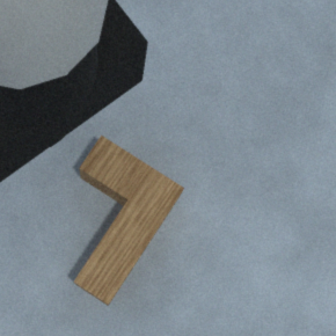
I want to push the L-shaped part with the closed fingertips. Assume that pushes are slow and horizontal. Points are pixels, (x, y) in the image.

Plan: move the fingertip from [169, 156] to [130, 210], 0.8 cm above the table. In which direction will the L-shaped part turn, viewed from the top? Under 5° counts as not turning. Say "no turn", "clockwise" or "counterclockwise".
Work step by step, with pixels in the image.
In the image, it goes mostly down.
The center of mass is at [124, 218].
The push's line passes through the center of mass.
Pushing down, through the center of mass, slides it with almost no turn.
Answer: no turn
